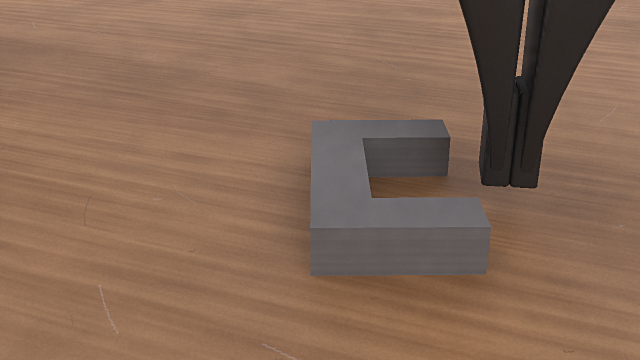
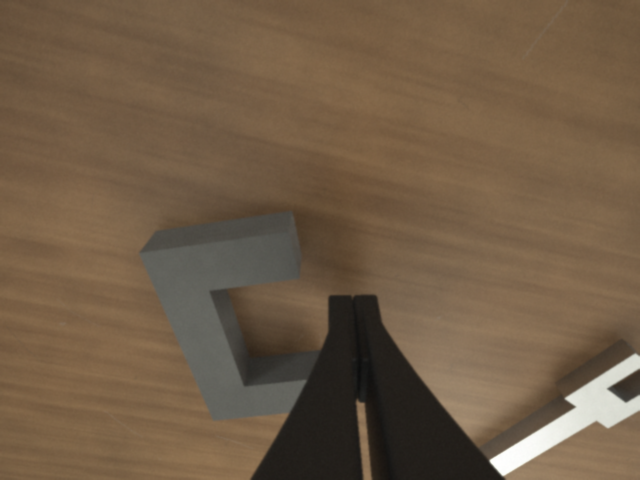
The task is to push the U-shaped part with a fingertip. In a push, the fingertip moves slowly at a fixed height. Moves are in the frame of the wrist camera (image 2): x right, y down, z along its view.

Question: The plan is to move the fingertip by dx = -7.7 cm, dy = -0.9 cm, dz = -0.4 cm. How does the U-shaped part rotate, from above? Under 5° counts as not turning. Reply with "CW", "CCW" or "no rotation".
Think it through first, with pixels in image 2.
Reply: The push goes from (352, 314) to (134, 292).
In image 2, it goes mostly left.
The center of mass is at (235, 327). Projected to the push's height, it's at (234, 333).
The push's line passes above the center of mass.
Pushing left, above the center of mass, turns it counterclockwise.
Answer: CCW

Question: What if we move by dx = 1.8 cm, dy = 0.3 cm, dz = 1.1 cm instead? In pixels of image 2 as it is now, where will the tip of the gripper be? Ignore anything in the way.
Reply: (397, 316)

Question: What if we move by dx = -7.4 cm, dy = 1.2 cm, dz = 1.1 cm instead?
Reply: (160, 340)

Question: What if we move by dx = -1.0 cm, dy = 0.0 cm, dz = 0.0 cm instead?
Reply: (323, 314)

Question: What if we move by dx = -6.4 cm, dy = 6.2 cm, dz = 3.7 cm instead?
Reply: (206, 434)
